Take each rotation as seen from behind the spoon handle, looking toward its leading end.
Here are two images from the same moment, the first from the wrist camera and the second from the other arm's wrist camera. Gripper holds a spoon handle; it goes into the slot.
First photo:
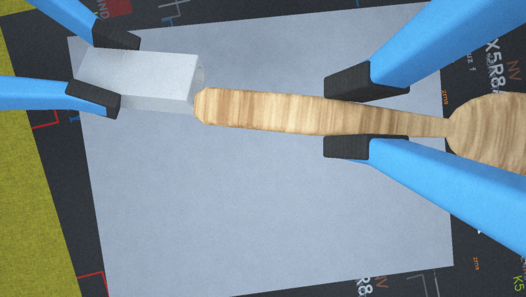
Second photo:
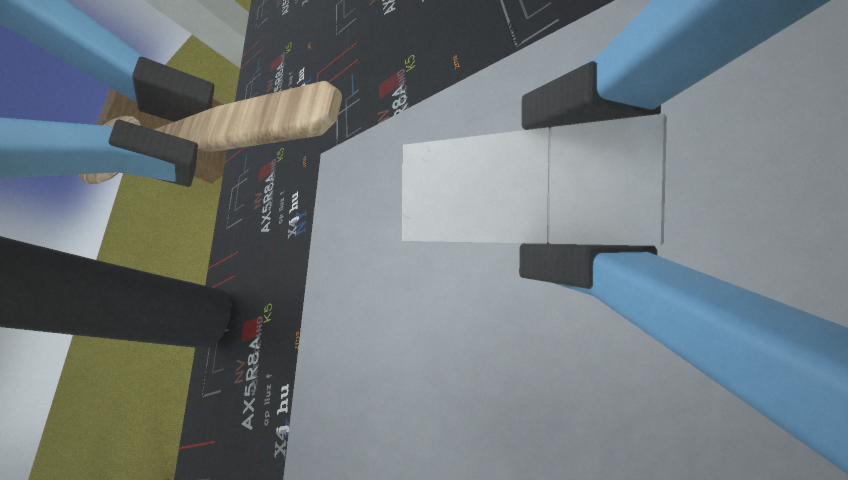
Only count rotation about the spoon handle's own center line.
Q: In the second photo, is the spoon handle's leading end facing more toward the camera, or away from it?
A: Toward
